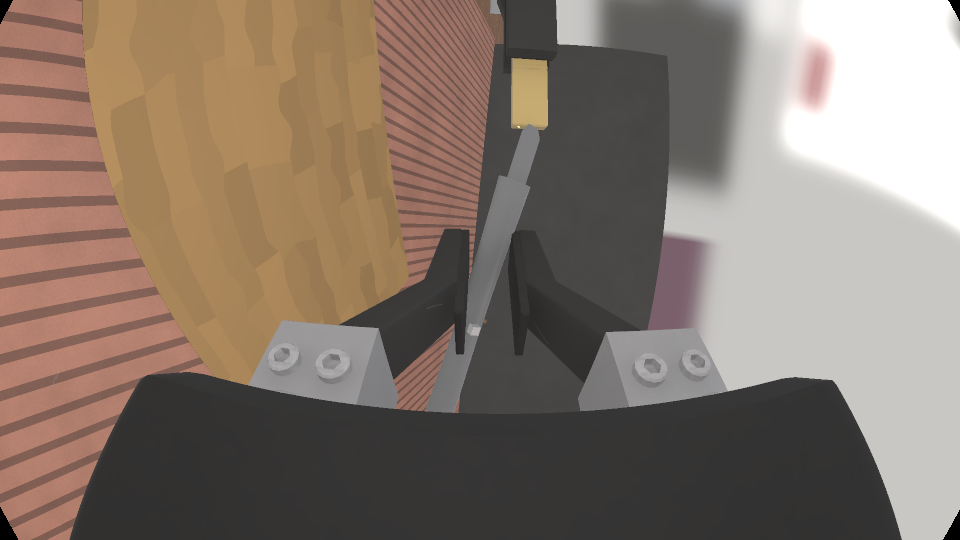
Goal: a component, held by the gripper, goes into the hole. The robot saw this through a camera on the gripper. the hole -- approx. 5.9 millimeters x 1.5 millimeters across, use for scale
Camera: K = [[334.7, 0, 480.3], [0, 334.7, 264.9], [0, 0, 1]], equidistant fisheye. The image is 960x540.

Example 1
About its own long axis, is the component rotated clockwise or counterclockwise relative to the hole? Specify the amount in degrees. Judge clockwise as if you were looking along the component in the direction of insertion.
30° clockwise
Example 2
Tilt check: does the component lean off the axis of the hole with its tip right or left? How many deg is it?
16° right
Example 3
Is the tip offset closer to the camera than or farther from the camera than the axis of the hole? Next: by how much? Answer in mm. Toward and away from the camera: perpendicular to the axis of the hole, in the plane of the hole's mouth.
4 mm closer
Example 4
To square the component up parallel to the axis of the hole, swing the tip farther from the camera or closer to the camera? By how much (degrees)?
3° closer
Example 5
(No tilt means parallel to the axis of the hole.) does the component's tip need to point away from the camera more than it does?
no
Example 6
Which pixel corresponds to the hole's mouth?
[528, 127]
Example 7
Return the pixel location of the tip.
[532, 126]
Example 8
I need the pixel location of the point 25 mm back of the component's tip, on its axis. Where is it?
[500, 227]
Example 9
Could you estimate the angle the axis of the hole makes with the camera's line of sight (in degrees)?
76
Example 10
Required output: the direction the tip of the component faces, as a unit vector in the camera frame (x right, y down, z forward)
[0.30, -0.94, -0.16]
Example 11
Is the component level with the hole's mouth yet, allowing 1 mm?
Yes
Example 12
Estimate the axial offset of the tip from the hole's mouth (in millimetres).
0
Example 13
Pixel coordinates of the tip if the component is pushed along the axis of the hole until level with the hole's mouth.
[532, 124]
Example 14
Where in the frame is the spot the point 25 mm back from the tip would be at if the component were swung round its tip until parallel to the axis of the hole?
[530, 232]
